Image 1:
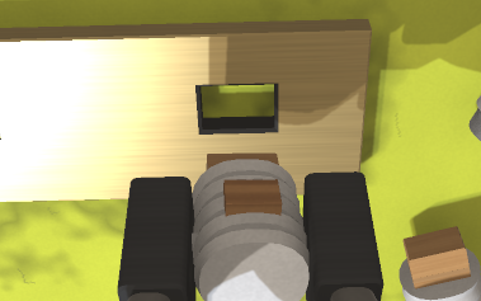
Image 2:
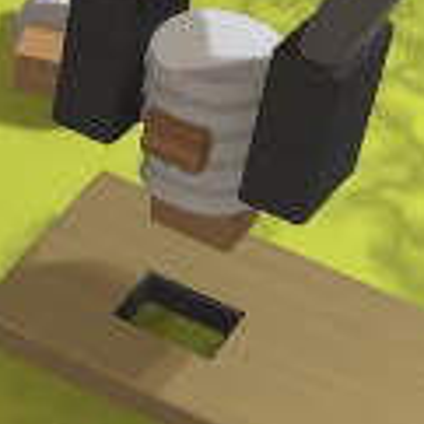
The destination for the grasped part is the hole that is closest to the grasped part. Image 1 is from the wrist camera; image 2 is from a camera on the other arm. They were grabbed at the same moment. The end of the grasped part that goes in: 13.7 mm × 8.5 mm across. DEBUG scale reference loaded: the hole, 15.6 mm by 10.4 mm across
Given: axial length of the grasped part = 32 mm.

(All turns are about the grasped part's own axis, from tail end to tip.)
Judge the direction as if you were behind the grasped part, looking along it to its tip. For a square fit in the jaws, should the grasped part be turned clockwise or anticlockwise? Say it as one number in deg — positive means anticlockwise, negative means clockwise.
4
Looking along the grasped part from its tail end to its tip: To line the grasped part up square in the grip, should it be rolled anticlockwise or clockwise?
anticlockwise
